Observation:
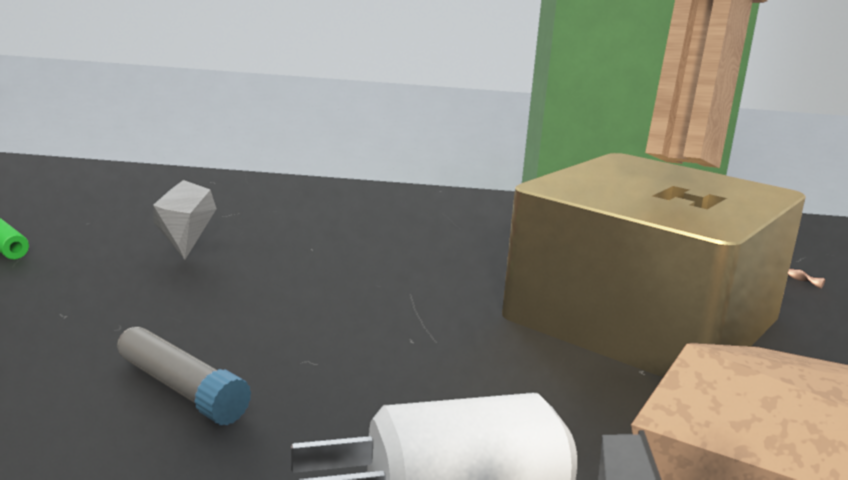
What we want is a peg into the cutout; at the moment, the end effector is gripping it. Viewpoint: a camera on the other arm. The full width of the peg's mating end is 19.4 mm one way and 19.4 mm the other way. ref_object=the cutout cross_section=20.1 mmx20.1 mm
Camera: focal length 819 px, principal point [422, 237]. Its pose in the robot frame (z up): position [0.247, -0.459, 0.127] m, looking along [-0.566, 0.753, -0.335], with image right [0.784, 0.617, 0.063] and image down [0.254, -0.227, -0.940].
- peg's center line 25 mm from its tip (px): [696, 89]

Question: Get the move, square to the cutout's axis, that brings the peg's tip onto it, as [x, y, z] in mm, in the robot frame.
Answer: [4.3, 1.1, 0.0]

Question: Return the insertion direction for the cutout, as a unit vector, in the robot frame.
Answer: [0.00, 0.00, -1.00]

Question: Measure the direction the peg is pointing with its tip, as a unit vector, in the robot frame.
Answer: [0.09, -0.32, -0.94]
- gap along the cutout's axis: 12.6 mm

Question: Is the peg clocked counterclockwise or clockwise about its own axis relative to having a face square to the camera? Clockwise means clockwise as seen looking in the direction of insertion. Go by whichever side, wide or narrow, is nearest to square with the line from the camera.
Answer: clockwise
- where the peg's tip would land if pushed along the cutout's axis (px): [676, 195]

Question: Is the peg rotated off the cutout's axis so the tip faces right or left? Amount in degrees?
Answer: 1 degree left
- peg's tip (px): [682, 160]

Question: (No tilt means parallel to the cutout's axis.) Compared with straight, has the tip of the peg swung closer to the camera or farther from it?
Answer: closer

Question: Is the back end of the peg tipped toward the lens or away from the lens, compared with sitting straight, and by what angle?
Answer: Away from the lens, 20°

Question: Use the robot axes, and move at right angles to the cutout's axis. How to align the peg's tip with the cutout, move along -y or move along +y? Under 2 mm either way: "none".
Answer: none
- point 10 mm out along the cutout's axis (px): [694, 169]
